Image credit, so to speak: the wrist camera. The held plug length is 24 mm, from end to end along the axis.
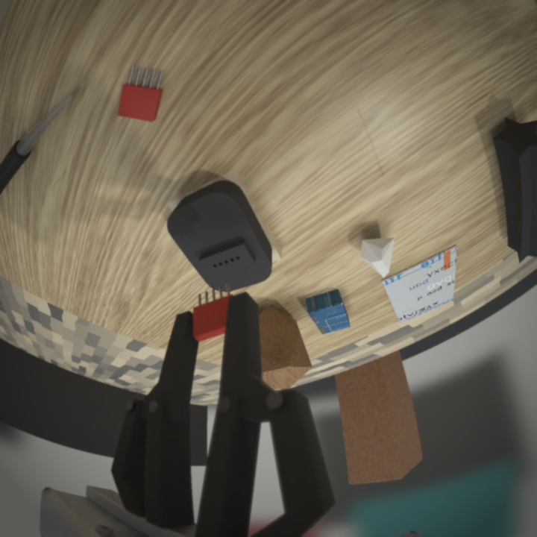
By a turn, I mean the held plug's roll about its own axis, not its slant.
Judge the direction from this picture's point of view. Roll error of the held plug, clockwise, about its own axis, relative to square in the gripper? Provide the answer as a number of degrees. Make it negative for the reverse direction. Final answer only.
11.8
